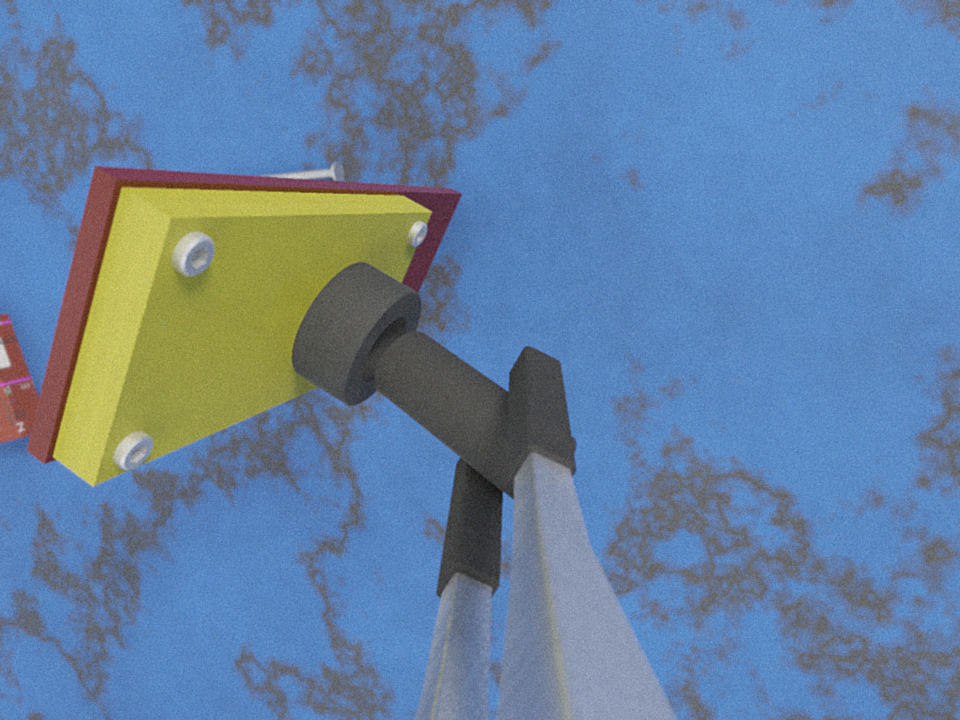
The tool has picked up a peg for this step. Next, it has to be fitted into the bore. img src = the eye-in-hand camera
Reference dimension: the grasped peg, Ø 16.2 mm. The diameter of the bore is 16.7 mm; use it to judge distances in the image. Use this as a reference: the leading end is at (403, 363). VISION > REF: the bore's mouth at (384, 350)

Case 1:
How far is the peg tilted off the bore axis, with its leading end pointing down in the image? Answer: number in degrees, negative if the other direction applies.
-4
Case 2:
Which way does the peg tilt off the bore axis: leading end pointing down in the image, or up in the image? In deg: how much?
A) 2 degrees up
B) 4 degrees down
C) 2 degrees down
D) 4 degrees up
D
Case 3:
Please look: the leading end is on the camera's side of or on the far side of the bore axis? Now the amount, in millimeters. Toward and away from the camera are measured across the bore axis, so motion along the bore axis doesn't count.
2.5 mm to the camera's side
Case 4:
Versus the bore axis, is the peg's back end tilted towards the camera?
yes
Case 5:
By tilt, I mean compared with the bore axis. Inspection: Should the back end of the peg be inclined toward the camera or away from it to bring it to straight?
The back end should be inclined 19° away from the camera.
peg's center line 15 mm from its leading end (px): (451, 399)
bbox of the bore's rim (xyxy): [361, 317, 406, 382]
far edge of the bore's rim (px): (394, 356)
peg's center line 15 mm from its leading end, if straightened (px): (461, 399)
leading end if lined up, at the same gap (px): (407, 364)
